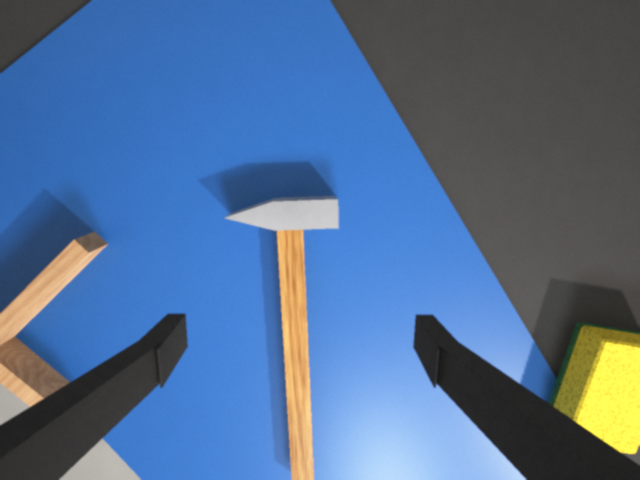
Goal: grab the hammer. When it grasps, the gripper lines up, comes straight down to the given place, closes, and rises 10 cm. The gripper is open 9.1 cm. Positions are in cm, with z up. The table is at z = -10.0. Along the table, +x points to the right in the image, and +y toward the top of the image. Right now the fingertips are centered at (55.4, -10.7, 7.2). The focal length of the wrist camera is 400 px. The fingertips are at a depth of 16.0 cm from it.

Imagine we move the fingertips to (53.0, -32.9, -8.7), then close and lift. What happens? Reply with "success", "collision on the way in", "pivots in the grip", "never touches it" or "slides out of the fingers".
pivots in the grip

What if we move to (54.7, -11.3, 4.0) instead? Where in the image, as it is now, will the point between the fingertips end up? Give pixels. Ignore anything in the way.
(288, 313)

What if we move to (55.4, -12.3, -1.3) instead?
(305, 293)

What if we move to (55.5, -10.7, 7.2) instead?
(304, 331)

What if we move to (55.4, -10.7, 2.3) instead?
(303, 288)
